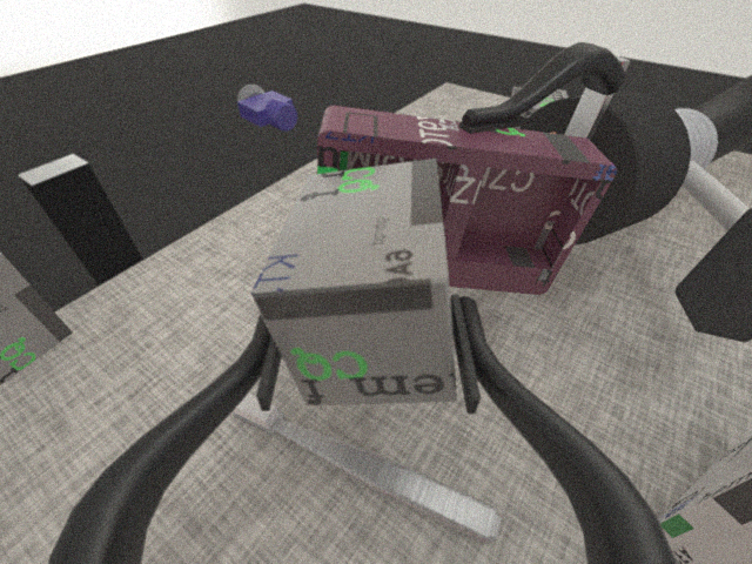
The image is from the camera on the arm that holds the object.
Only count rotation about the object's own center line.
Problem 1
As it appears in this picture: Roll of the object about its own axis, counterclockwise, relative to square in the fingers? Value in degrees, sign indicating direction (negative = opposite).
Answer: 11.0

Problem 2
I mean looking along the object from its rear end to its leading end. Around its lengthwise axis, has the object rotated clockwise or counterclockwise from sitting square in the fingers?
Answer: counterclockwise
